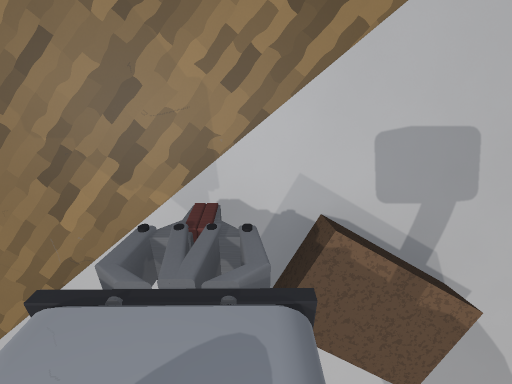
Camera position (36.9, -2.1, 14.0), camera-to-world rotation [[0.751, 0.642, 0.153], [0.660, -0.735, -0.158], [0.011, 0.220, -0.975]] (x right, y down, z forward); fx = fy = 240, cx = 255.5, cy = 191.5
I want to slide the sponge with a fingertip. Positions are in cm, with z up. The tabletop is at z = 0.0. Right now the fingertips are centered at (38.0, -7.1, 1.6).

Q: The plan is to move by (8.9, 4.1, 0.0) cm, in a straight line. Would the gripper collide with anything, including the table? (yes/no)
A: yes
